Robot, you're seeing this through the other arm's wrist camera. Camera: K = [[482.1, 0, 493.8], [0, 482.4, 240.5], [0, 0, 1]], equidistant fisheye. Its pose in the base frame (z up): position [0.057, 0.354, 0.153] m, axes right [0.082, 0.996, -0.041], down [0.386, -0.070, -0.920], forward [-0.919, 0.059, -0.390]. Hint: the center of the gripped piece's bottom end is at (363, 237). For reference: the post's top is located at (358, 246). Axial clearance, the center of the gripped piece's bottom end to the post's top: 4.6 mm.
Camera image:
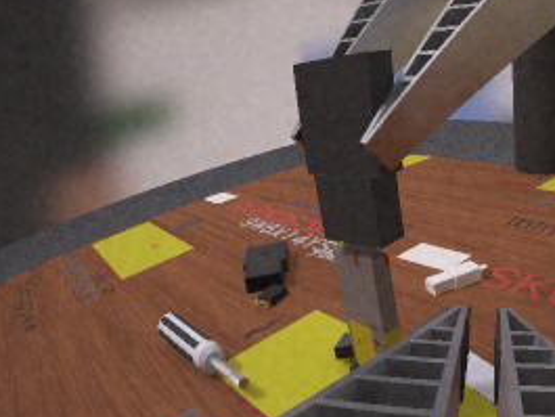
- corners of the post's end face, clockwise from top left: (338, 242), (346, 239), (379, 249), (371, 253)
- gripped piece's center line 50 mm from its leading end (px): (343, 98)
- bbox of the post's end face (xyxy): [338, 239, 379, 253]
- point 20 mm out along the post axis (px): (350, 194)
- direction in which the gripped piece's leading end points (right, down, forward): [0.06, 0.93, 0.37]
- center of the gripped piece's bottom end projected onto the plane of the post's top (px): (365, 249)
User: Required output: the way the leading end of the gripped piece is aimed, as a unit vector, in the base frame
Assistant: [0.02, 0.02, -1.00]
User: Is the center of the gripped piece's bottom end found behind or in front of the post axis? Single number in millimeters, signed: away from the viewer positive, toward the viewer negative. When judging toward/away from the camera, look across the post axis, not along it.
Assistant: -4.0
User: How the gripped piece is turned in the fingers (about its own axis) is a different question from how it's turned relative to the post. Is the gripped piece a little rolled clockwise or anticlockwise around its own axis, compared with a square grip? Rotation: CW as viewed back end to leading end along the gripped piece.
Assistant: anticlockwise
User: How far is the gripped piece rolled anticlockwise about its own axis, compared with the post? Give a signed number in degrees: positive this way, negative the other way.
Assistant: 8.1
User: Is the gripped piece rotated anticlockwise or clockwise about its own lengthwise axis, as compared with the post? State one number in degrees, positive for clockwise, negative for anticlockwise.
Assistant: -8.1
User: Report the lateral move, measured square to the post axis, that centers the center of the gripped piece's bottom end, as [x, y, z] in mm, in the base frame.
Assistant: [-3.3, -3.3, 0.0]
